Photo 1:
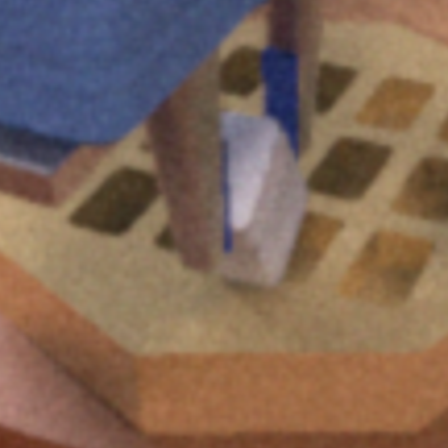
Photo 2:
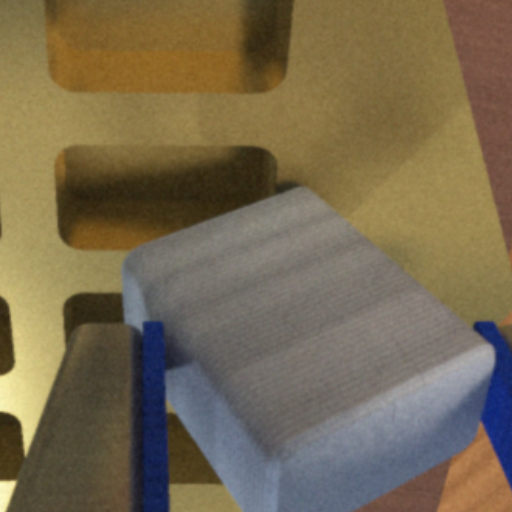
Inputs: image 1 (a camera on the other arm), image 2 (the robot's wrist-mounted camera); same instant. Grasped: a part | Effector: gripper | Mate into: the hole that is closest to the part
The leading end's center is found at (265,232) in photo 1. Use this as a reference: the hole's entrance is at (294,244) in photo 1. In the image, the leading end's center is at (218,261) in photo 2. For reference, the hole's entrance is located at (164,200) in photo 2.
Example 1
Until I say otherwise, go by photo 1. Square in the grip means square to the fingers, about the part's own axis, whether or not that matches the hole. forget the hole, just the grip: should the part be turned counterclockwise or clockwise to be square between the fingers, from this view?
clockwise
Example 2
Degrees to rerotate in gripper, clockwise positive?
+2.7°
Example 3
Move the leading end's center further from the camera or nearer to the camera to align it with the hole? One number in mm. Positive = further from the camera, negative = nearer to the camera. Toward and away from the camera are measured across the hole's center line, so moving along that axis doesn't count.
3.4
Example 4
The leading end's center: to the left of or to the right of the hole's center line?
left
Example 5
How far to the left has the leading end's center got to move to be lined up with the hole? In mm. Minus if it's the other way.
-5.8
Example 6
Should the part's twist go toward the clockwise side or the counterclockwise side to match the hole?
clockwise
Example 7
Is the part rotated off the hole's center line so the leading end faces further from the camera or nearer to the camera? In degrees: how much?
25.3° further
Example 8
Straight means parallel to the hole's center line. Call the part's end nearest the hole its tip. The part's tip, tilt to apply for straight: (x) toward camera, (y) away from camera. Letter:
x
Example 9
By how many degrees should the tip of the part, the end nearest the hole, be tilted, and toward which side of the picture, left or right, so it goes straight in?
11.8° to the left
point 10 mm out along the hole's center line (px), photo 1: (292,204)
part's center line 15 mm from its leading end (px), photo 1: (246,197)
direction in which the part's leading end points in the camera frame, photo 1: [0.16, 0.37, 0.91]
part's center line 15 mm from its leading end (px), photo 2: (304,358)
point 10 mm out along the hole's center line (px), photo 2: (166,261)
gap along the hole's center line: 5.7 mm
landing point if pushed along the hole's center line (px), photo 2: (215,227)
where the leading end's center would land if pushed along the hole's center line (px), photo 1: (266,255)
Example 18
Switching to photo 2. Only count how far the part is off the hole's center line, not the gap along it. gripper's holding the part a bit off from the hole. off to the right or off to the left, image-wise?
to the right
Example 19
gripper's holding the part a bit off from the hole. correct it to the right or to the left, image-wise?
to the left
